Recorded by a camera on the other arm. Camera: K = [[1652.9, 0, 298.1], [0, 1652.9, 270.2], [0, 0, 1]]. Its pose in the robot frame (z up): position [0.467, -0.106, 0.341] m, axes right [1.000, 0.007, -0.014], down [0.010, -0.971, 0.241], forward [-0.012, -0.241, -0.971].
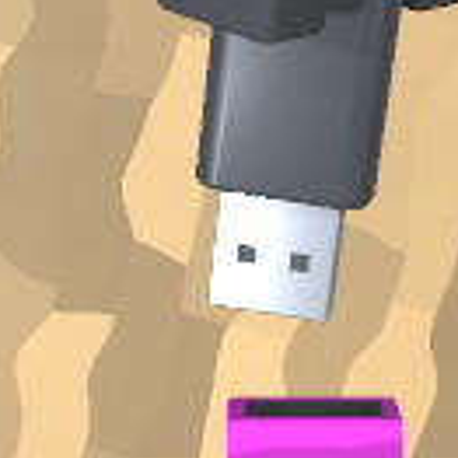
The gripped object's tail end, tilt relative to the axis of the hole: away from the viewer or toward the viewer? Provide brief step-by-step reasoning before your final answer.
If it were straight, the gripped object would be seen about 79° from end-on
It's seen about 73° from end-on
Its tail end leans 79 - 73 = 6° toward the viewer, so its tip points away from the viewer
Answer: Toward
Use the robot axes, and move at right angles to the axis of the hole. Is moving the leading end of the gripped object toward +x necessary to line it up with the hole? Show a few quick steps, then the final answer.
Move to the right ≈ 4.4 mm, along [1.00, 0.00, -0.02]
Move away from the viewer ≈ 0.0 mm, along [-0.02, -0.07, -1.00]
x: 4.4 × 1.0 + 0.0 × -0.02 = 4.4 mm
Answer: Yes
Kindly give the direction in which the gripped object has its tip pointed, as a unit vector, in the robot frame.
[-0.12, -0.99, -0.02]
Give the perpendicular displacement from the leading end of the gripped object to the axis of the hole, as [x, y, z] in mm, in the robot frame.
[4.4, 0.0, -0.1]
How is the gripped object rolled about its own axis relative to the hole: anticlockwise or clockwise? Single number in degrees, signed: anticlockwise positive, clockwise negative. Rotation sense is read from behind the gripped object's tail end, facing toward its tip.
-11
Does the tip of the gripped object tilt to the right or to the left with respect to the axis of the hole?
Left
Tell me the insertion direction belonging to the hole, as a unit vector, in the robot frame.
[0.00, -1.00, 0.07]
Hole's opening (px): (313, 408)
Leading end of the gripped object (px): (270, 308)
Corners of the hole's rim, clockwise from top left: (251, 401), (374, 401), (377, 414), (251, 414)
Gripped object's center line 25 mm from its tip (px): (301, 59)
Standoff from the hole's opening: 10.3 mm
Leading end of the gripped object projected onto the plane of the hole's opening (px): (269, 407)
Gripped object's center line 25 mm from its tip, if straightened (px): (271, 54)
